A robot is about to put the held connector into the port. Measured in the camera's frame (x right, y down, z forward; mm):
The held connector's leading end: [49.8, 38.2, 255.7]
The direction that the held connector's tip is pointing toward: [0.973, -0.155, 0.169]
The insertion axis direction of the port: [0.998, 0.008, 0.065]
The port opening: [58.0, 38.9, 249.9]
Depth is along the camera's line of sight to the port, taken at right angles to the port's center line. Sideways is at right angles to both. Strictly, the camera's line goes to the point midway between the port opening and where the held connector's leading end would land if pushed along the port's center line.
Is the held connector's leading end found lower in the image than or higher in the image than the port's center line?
Higher
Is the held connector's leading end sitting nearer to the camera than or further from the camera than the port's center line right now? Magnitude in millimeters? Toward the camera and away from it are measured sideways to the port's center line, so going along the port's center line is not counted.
Further, 6 mm
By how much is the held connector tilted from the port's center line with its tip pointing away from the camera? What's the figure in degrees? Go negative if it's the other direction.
5
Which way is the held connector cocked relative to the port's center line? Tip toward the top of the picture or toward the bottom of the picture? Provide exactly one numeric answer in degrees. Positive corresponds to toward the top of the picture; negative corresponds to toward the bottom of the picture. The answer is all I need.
10
